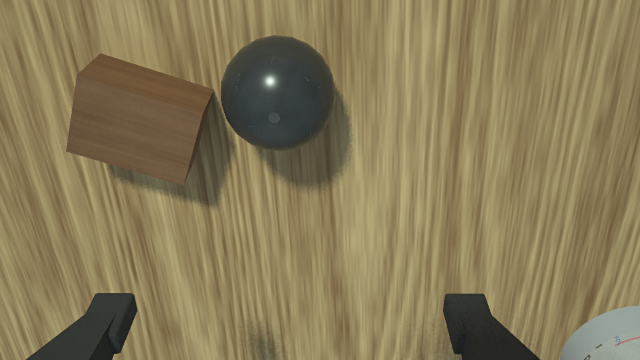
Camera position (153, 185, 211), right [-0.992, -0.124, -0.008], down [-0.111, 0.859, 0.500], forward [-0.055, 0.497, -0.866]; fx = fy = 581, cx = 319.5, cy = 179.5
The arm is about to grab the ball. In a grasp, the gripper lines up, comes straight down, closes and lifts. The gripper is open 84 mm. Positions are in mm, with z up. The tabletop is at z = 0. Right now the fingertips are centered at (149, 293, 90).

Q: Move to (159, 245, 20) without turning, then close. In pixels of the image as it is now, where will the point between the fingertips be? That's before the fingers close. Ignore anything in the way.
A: (283, 46)

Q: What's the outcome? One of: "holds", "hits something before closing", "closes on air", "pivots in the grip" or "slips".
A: slips
